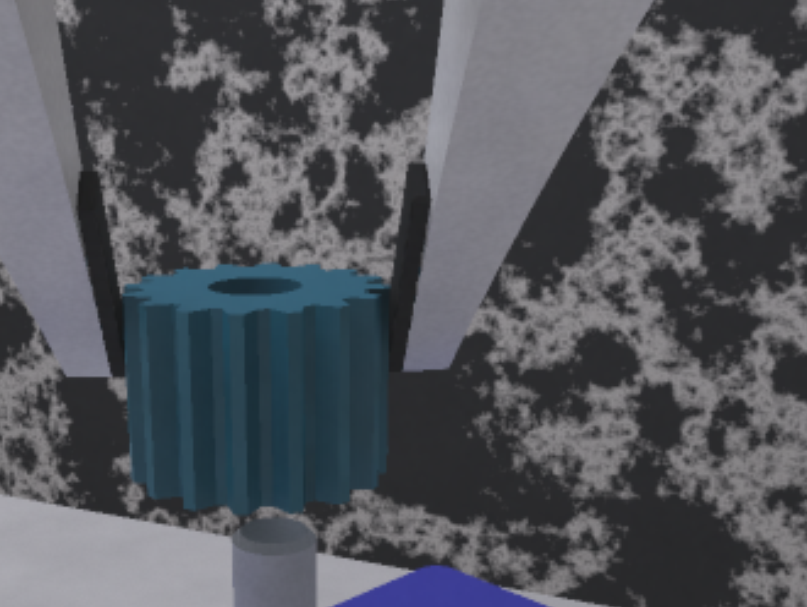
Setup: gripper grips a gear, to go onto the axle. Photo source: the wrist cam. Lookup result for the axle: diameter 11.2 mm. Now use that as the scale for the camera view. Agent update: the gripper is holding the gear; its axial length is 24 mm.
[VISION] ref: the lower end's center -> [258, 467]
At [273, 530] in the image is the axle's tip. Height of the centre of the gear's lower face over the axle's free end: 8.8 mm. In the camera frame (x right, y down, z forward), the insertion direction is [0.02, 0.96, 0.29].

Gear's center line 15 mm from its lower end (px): [256, 354]
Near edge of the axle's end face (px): [274, 543]
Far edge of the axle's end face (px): [273, 517]
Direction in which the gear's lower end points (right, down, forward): [0.02, 0.96, 0.29]
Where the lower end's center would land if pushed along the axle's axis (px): [259, 530]
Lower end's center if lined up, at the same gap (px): [272, 466]
